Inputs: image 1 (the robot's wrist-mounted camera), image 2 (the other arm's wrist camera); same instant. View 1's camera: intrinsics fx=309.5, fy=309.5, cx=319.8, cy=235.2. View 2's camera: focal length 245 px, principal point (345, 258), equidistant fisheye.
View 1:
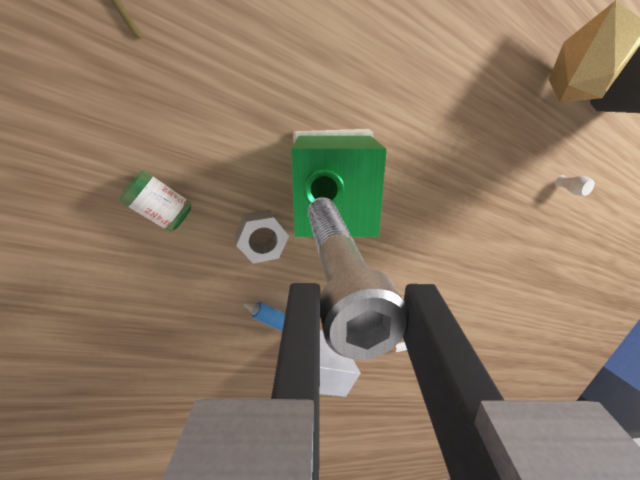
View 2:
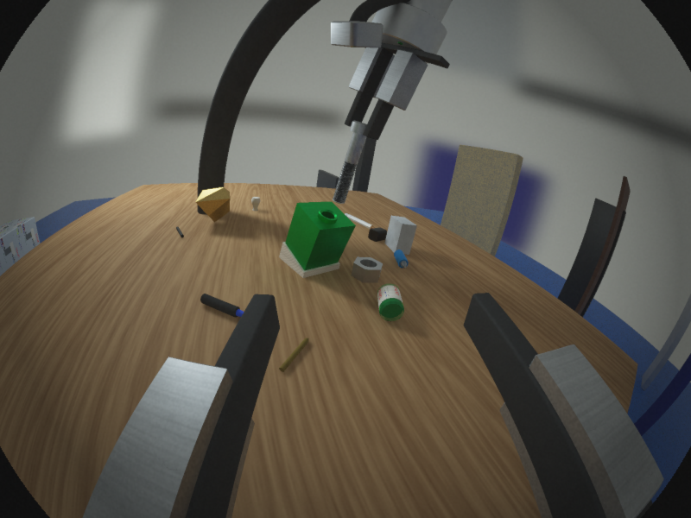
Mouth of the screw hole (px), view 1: (324, 190)
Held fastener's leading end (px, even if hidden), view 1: (321, 210)
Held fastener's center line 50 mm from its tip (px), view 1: (337, 251)
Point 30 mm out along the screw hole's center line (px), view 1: (324, 206)
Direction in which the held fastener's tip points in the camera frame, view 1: [-0.13, -0.41, 0.90]
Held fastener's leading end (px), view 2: (338, 201)
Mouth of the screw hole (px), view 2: (328, 214)
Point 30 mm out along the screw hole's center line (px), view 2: (337, 193)
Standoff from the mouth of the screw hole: 19.4 mm
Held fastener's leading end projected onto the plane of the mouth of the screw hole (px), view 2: (333, 214)
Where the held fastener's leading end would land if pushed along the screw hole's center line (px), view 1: (321, 199)
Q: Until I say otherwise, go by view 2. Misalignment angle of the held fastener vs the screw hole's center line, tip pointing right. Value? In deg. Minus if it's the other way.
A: 5
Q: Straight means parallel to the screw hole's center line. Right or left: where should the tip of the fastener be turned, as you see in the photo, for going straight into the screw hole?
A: left
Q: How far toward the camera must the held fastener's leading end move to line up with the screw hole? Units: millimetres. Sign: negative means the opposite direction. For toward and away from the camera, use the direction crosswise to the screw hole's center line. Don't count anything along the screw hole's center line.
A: 3.2
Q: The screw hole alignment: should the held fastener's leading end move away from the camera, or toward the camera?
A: Toward
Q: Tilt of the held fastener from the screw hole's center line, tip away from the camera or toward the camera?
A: Toward
